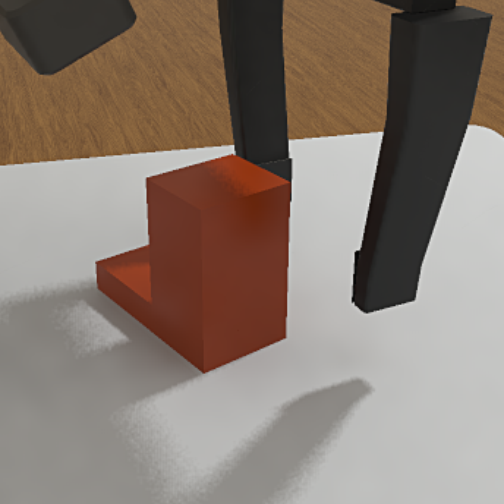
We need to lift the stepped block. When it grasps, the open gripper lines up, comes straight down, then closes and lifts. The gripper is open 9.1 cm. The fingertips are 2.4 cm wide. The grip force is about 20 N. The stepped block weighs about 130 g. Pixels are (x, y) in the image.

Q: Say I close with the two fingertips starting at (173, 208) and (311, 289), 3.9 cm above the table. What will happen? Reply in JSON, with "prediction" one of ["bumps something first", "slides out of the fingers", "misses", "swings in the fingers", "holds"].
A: {"prediction": "holds"}
